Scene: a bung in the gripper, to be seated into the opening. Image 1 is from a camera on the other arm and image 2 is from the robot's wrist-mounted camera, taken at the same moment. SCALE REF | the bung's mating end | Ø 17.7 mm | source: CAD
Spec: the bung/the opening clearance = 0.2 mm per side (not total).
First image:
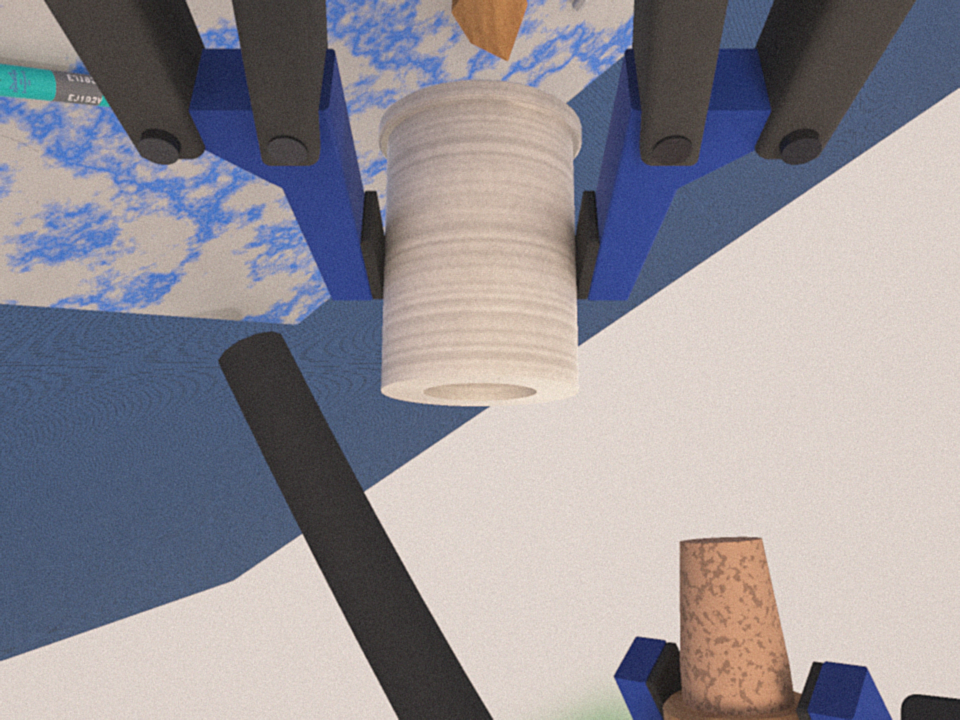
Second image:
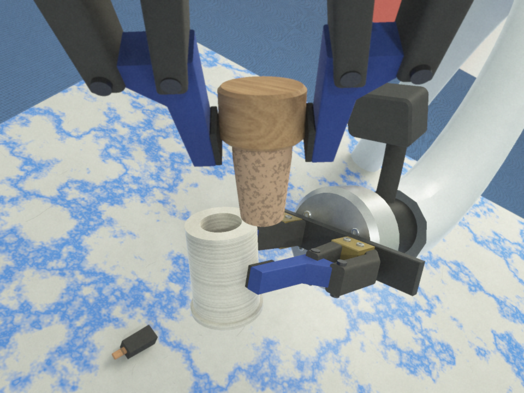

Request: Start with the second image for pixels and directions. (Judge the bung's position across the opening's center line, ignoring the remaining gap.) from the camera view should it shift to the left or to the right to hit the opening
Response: to the left
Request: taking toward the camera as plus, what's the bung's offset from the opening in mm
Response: +42.3 mm
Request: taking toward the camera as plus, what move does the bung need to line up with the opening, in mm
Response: -42.3 mm
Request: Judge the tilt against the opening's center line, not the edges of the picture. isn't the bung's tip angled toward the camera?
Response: no
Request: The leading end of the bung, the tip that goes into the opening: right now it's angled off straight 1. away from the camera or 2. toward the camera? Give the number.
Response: 1
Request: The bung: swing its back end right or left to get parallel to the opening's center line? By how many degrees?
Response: Left, 1°
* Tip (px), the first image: (720, 539)
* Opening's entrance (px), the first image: (480, 392)
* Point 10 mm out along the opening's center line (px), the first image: (480, 455)
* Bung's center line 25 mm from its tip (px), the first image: (736, 691)
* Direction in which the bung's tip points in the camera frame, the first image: [-0.06, -0.98, 0.17]
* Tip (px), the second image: (262, 215)
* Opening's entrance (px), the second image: (220, 222)
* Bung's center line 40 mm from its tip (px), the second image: (262, 90)
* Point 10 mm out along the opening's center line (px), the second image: (219, 201)
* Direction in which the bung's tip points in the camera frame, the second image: [0.00, 0.89, 0.46]
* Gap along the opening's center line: 23.3 mm
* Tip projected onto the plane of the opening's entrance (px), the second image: (264, 276)
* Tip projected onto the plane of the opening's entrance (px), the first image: (712, 407)
